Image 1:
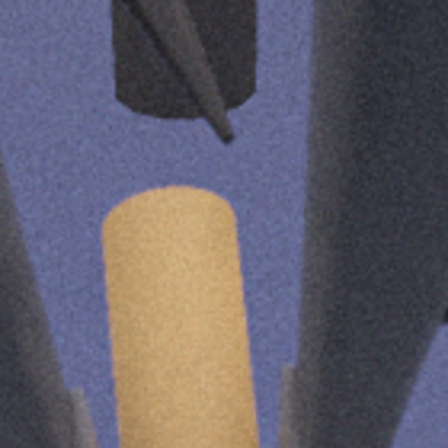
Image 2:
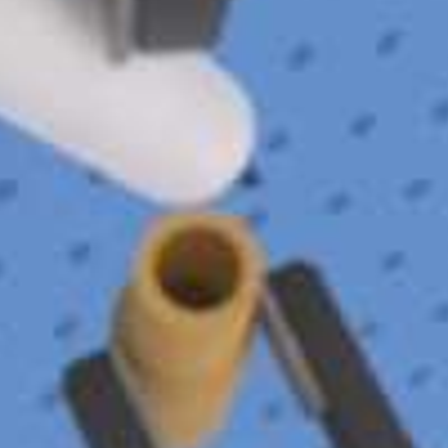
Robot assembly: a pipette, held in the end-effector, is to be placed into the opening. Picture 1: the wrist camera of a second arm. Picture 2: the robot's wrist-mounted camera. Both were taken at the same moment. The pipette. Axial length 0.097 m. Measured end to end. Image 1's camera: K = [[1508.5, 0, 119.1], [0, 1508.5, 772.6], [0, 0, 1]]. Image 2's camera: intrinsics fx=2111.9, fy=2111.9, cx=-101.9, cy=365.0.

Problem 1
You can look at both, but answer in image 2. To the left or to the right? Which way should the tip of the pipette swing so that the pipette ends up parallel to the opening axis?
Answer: left

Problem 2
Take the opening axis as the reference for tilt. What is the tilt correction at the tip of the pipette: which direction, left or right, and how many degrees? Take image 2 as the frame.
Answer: Left, 18.1°

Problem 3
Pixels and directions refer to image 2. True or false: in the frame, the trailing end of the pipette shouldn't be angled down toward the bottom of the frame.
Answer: True

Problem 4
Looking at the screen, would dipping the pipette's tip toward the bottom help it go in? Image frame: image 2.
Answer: Yes

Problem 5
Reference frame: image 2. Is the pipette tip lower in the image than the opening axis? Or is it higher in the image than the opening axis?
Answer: higher

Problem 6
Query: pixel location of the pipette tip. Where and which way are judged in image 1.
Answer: x=228, y=139

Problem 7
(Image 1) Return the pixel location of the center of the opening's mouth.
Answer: x=168, y=227

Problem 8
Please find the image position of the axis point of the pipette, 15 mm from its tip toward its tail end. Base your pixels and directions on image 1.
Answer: x=172, y=34

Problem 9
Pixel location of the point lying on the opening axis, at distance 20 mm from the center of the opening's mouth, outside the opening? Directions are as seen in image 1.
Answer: x=152, y=57

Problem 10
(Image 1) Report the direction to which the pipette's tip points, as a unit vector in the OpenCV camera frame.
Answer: [0.39, 0.88, -0.27]

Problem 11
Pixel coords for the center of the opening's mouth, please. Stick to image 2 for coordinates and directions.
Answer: x=198, y=268

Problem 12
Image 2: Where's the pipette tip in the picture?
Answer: x=254, y=181

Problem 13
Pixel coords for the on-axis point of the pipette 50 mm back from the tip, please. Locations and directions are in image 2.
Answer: x=109, y=82

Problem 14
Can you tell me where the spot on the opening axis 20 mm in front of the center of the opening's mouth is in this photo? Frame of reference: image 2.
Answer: x=210, y=222

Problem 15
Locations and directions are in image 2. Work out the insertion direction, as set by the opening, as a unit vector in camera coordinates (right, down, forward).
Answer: [0.08, 0.18, 0.98]

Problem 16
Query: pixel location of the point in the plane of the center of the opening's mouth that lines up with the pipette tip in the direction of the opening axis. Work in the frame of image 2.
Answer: x=245, y=210

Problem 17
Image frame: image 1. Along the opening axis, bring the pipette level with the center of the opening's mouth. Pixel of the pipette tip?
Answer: x=239, y=238

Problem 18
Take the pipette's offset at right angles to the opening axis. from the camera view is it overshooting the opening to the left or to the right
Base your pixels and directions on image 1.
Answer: to the right
